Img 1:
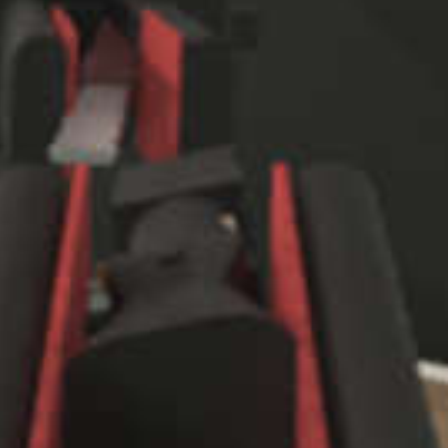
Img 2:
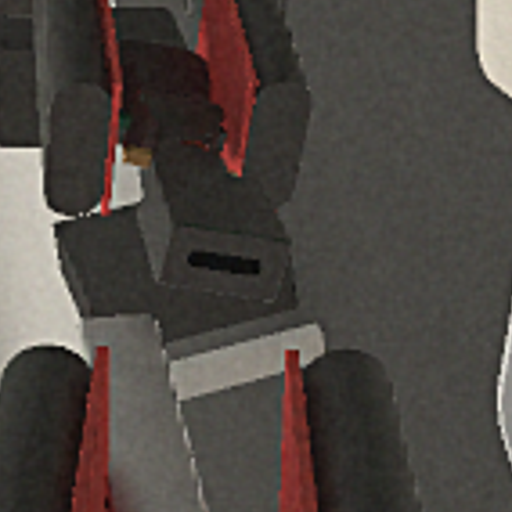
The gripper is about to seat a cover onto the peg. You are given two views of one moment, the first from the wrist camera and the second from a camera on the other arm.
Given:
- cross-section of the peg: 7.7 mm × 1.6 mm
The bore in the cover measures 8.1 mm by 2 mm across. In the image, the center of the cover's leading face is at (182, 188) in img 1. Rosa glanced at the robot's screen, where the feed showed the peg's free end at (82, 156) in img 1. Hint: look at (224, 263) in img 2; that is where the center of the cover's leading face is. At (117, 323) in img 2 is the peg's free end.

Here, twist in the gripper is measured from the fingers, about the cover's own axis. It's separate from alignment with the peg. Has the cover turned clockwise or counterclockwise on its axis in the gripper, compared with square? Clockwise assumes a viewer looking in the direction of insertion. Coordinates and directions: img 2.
counterclockwise
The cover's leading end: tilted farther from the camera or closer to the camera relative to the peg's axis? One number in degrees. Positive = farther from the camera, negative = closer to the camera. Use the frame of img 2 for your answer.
0.0
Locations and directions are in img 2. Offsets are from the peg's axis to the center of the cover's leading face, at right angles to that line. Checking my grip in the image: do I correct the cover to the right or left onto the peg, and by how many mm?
Left, 12.0 mm
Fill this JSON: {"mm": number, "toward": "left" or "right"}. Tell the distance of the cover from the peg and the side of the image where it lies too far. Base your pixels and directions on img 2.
{"mm": 12.0, "toward": "right"}
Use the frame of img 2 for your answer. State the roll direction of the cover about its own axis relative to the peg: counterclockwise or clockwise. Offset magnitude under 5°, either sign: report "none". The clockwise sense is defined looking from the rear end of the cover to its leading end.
counterclockwise
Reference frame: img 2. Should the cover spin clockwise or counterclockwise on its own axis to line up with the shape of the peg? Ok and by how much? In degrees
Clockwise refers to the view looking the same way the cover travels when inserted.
14.3° clockwise
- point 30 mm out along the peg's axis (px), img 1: (54, 233)
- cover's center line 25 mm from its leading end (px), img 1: (182, 262)
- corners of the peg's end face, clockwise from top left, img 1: (50, 148), (114, 151), (113, 164), (49, 161)
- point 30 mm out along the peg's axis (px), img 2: (89, 189)
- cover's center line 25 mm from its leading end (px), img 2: (185, 163)
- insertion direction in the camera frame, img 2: [0.18, 0.26, -0.95]
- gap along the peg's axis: 7.8 mm
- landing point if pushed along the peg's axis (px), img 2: (240, 301)
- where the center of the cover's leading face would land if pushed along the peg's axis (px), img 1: (182, 171)
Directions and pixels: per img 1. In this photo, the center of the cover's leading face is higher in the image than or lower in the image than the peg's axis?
lower
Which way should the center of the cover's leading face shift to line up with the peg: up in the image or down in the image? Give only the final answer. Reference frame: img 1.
up
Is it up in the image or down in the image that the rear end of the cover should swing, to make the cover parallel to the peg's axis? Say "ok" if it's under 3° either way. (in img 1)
ok
